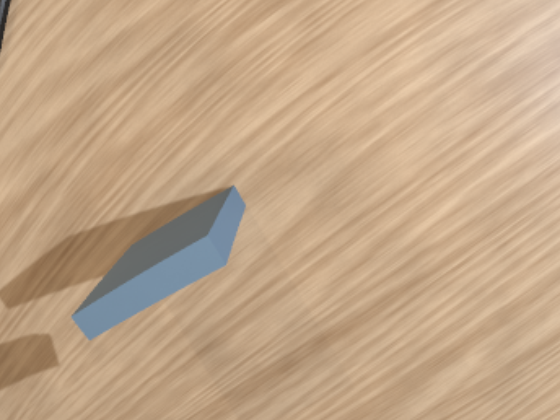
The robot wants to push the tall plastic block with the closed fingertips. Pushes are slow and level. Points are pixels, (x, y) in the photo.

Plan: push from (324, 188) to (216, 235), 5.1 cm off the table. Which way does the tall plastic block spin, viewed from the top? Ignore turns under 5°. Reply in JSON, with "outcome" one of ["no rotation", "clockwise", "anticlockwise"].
{"outcome": "no rotation"}
